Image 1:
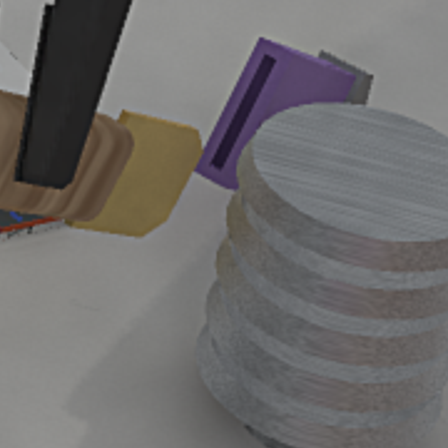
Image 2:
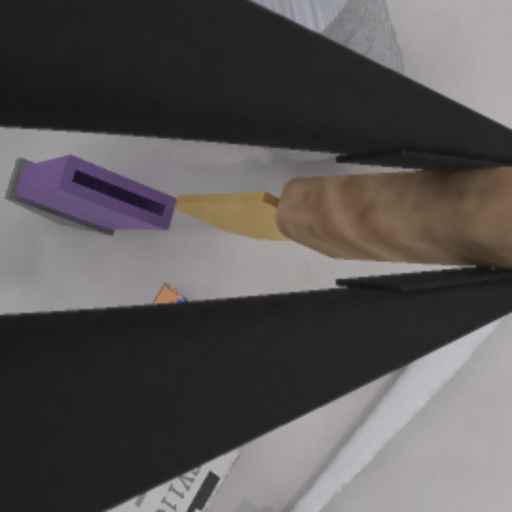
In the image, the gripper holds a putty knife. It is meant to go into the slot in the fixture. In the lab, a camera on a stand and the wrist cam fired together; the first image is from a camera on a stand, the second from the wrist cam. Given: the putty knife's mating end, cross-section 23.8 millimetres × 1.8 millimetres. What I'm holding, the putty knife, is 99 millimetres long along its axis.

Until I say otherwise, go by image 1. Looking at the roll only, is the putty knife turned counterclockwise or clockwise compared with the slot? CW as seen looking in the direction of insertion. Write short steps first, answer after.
Across its tip, its midline runs from [165, 219] to [201, 151]
Matched to the slot, that would run from [166, 220] to [200, 150]
So it's rolled about 2° clockwise
Final answer: Clockwise
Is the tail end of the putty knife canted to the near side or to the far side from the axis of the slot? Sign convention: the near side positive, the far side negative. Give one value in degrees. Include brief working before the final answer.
If it were straight, the putty knife would be seen about 24° from end-on
It's seen about 24° from end-on
Its tail end leans 24 - 24 = 0°
Final answer: 0
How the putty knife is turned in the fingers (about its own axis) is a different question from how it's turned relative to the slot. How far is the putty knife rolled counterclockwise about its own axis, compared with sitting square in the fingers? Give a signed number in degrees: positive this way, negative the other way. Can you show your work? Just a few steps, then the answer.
Across its tip, its midline runs from [165, 219] to [201, 151]
Square in the fingers, that would run from [176, 224] to [189, 146]
So it's rolled about 20° clockwise
Final answer: -20
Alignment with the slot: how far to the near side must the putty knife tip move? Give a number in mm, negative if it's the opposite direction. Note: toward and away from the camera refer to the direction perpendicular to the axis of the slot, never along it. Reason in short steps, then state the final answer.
Image 1: tip at [183, 185], slot at [243, 112]
Image 2: tip at [200, 218], slot at [120, 193]
Let g be the gap along the axis, d the offset away from image 1's camera, and s the offset downward in image 1
s ≈ 16.8 mm
In image 1 it looks 7.0 mm out along the axis: 0.39 g + 0.92 d - 0.04 s = 7.0
In image 2 it looks 18.4 mm out along the axis: 0.42 g - 0.15 d + 0.89 s = 18.4
Solving: g = 9.7 mm, d = 4.2 mm
Final answer: 4.2
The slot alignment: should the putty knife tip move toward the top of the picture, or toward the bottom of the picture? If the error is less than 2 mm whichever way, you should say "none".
Up
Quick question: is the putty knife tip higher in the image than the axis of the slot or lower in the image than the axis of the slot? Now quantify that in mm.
16.8 mm lower
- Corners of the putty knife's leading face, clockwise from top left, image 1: [199, 149], [203, 152], [166, 220], [163, 218]
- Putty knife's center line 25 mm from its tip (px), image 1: [128, 174]
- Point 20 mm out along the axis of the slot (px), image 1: [202, 100]
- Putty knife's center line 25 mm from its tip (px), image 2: [266, 218]
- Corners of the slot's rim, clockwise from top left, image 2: [75, 169], [165, 205], [162, 216], [72, 181]
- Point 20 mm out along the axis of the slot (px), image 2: [160, 190]
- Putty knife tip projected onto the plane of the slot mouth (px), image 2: [180, 218]
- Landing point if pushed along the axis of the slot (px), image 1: [202, 189]
